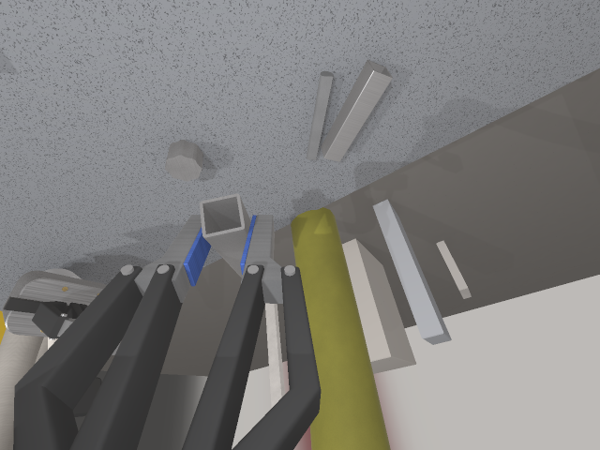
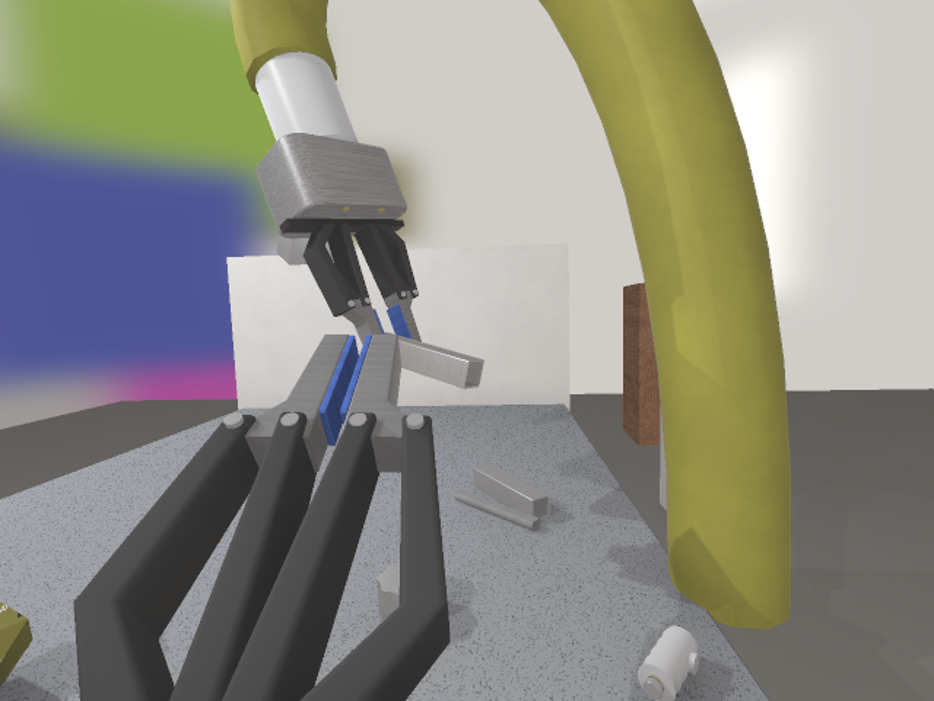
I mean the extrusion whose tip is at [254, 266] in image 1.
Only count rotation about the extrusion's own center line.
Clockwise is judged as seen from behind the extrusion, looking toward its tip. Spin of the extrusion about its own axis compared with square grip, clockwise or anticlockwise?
anticlockwise
